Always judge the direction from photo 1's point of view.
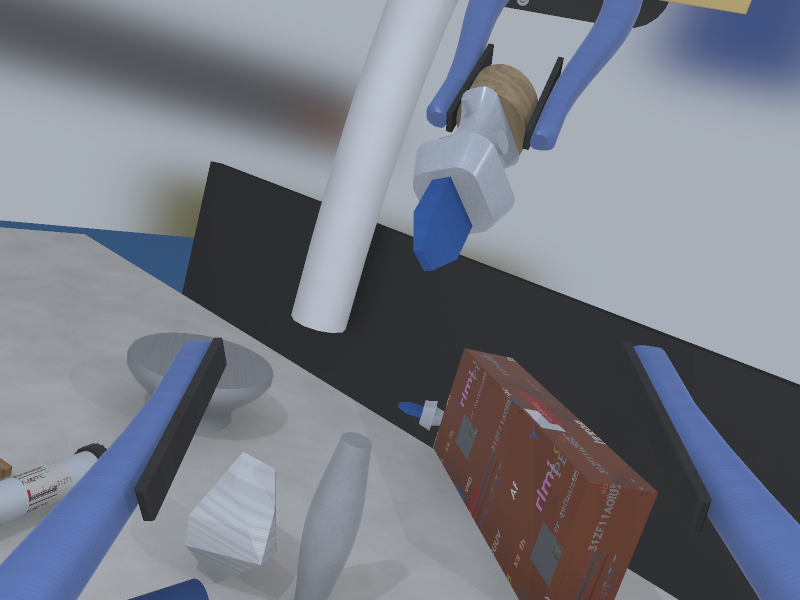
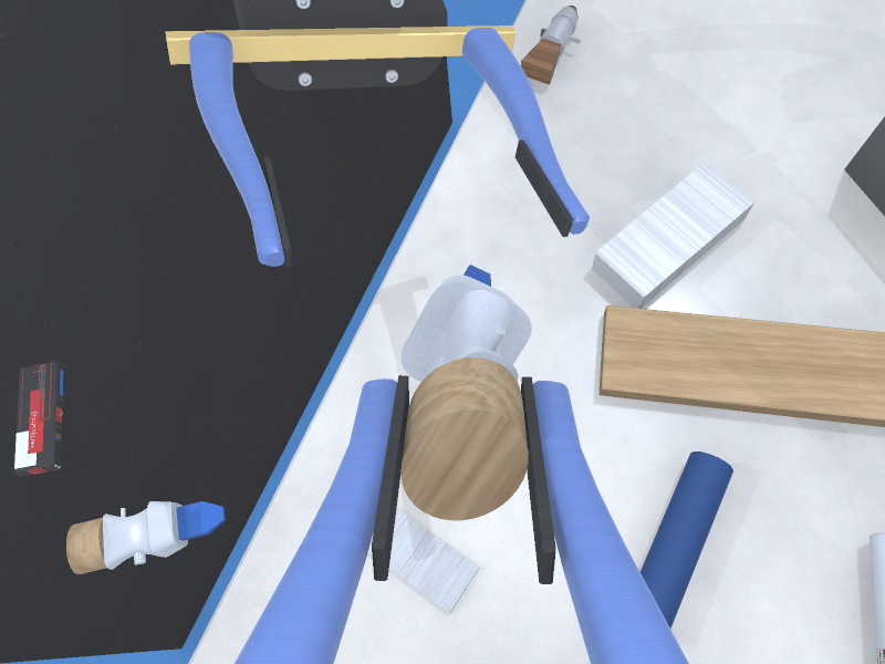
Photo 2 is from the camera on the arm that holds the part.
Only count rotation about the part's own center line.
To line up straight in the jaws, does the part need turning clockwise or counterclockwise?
clockwise

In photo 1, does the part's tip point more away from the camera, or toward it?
toward

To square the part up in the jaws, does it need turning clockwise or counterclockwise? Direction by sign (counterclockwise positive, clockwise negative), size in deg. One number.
-27
